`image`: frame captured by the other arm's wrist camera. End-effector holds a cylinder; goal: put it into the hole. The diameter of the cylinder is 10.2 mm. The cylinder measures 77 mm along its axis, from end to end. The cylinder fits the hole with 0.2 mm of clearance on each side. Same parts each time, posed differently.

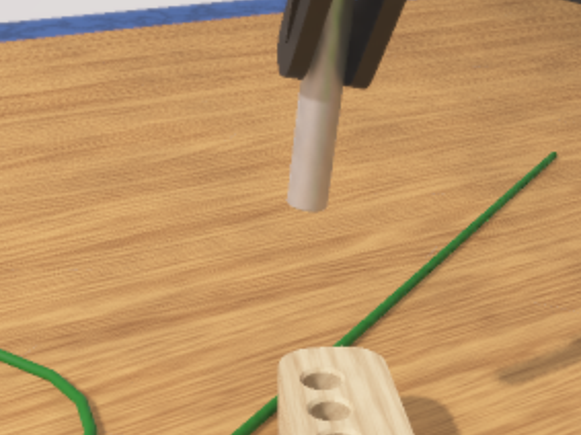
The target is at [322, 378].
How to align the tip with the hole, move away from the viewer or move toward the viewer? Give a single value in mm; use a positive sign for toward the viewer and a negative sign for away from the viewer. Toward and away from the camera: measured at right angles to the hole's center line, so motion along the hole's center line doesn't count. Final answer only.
-1.5

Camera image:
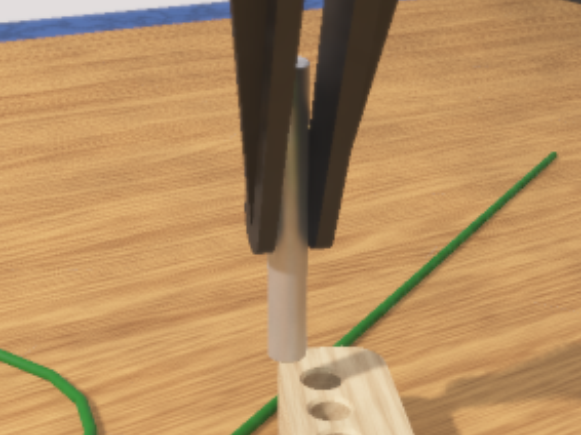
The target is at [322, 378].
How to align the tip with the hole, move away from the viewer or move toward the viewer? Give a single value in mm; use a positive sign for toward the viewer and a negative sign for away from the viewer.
-5.7
